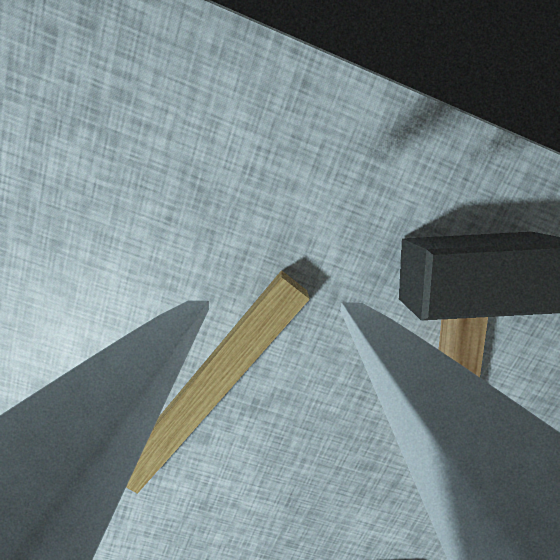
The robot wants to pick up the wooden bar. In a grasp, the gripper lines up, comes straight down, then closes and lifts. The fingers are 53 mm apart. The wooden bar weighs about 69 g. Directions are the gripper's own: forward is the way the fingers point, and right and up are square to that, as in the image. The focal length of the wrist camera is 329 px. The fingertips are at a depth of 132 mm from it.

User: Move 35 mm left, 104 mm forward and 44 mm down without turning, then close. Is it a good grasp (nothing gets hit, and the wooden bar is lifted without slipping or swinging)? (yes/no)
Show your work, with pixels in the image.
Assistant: Open fingertips: (191, 309) and (263, 310)
Their height above the table: 10 mm
Way in: a finger hits the wooden bar at (263, 317).
Answer: no
